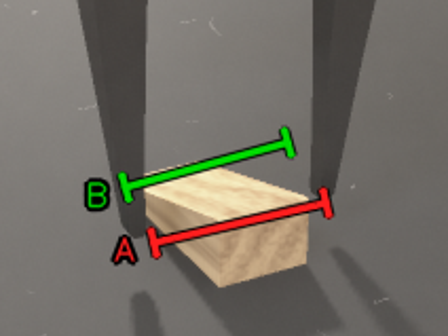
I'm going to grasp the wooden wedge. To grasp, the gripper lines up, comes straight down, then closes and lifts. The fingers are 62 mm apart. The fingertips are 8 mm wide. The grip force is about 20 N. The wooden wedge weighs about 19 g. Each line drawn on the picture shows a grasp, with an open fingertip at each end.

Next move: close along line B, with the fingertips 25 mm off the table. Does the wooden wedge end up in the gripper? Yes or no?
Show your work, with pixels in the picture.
Open fingertips: (125, 187) and (287, 142)
Way in: clear.
Between the pads: nothing. They close 9 mm short of it.
Answer: No
